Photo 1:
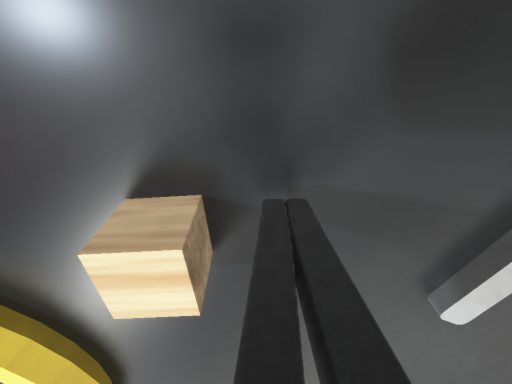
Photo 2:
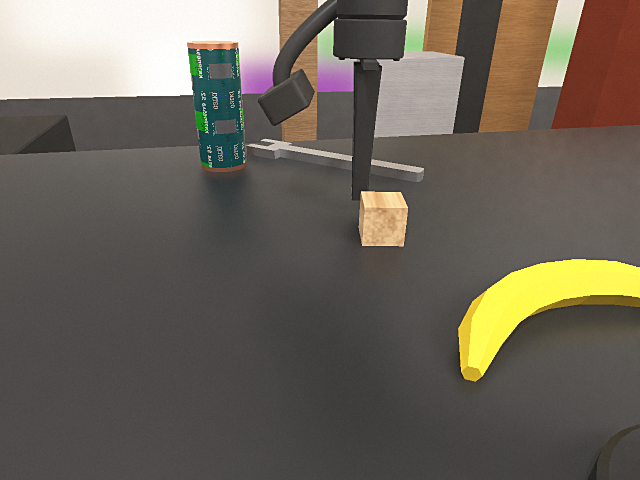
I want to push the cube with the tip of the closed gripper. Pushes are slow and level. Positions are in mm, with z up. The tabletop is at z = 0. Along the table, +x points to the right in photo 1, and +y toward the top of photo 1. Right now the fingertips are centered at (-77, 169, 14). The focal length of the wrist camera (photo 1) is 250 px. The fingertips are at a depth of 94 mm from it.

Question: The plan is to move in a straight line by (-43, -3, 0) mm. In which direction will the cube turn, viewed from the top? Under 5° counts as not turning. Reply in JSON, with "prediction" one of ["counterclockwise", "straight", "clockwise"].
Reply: {"prediction": "counterclockwise"}

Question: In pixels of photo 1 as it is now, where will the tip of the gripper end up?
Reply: (171, 222)

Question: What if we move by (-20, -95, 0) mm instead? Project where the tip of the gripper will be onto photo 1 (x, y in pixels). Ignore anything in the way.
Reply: (240, 352)
